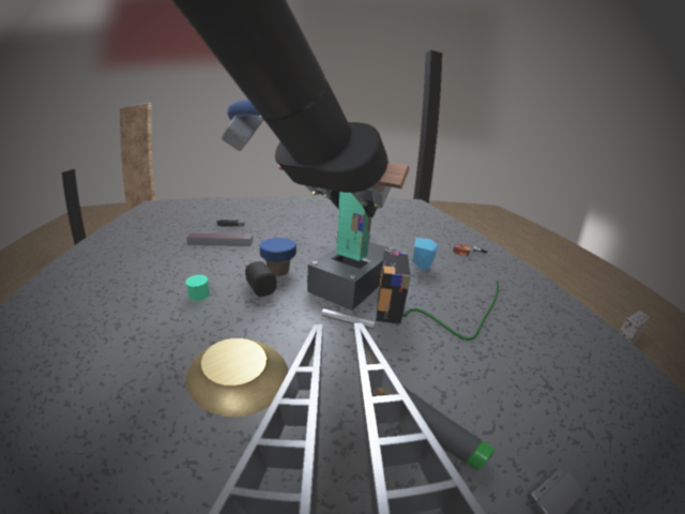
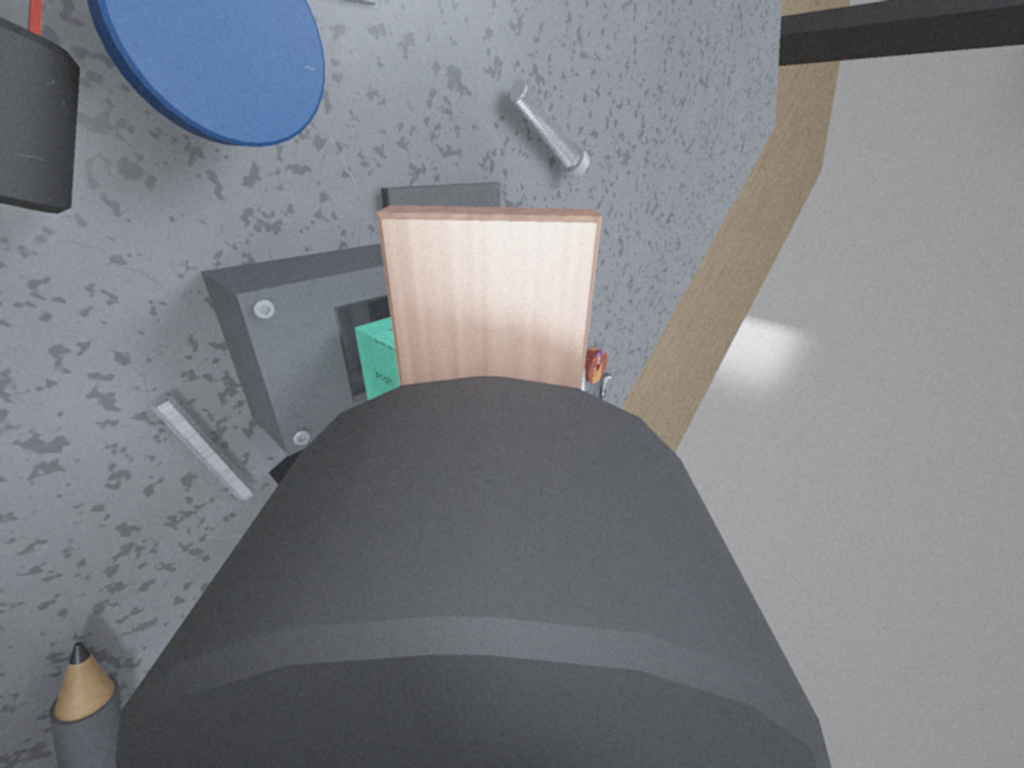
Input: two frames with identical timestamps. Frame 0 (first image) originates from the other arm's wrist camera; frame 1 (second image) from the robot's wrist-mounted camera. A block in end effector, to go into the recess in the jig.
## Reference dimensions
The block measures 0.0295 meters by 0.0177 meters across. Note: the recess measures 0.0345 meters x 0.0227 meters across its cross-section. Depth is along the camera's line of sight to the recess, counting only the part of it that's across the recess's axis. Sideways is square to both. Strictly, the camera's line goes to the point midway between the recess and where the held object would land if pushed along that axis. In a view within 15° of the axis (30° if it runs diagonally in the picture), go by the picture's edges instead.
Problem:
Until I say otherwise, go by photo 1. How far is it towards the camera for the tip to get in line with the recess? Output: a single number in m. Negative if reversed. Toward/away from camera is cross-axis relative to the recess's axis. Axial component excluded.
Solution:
-0.0023

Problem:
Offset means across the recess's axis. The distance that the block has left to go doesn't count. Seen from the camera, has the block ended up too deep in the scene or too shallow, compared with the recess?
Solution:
Too shallow

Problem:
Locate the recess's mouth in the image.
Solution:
x=351, y=259

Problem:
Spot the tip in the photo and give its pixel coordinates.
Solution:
x=351, y=254

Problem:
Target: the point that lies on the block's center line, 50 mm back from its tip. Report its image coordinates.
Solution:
x=355, y=210

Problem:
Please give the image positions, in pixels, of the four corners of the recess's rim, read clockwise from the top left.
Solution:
x=332, y=258, x=343, y=252, x=369, y=260, x=359, y=267

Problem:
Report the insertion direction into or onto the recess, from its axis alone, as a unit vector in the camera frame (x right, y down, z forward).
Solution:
[-0.05, 0.92, 0.38]

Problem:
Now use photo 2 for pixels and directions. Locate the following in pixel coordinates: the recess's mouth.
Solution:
x=376, y=347

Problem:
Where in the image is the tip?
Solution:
x=383, y=358

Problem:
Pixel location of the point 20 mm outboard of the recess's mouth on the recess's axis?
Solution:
x=408, y=365

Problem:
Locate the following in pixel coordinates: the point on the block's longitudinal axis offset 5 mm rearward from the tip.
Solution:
x=391, y=363

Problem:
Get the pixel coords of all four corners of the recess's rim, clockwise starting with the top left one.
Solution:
x=339, y=311, x=397, y=296, x=407, y=377, x=356, y=398

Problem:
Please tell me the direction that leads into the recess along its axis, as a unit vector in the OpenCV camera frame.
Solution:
[-0.73, -0.35, 0.58]

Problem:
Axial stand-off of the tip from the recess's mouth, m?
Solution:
0.0071 m

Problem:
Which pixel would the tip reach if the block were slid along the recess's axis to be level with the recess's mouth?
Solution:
x=372, y=352

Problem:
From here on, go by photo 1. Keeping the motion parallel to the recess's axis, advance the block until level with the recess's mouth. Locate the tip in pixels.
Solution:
x=351, y=260
